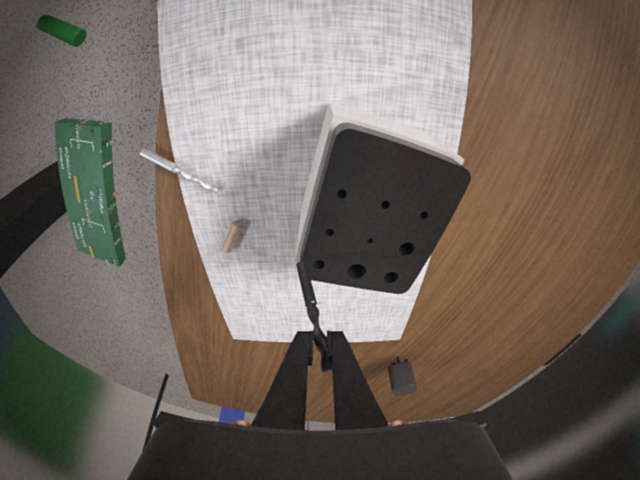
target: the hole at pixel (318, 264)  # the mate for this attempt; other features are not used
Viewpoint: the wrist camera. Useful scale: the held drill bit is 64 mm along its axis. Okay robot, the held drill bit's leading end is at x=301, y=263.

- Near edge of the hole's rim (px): x=319, y=260
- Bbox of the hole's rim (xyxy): [313, 260, 324, 269]
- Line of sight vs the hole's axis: 40.9°
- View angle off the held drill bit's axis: 48.1°
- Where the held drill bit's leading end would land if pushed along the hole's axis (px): x=301, y=260
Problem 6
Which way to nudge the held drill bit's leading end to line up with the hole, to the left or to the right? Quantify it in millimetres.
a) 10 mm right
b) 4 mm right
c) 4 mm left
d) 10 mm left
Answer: a
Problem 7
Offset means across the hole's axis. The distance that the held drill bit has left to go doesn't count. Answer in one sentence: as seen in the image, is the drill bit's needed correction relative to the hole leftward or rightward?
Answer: Its needed correction is rightward.
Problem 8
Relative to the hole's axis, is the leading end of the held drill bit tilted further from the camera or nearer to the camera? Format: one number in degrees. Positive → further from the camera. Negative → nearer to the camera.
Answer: -6.4
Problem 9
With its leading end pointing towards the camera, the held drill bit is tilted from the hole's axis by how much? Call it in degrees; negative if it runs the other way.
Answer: +6.4
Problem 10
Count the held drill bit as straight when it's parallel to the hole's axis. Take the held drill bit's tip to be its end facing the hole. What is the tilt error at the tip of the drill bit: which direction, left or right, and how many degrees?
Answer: Left, 13.3°
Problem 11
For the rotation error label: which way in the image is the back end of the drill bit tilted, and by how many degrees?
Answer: Right, 13.3°
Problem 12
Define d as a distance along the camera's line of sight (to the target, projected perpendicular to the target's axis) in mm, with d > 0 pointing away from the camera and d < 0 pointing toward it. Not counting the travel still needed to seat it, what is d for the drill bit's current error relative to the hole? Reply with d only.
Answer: -3
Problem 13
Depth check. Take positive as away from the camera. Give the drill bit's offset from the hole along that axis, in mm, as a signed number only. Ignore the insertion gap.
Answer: -3
